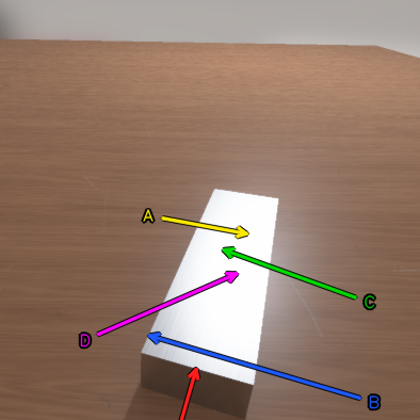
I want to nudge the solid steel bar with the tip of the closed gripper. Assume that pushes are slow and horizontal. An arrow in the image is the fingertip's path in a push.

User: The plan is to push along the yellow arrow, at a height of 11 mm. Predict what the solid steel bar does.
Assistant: It slides, and turns clockwise by about 25° (seen from above).
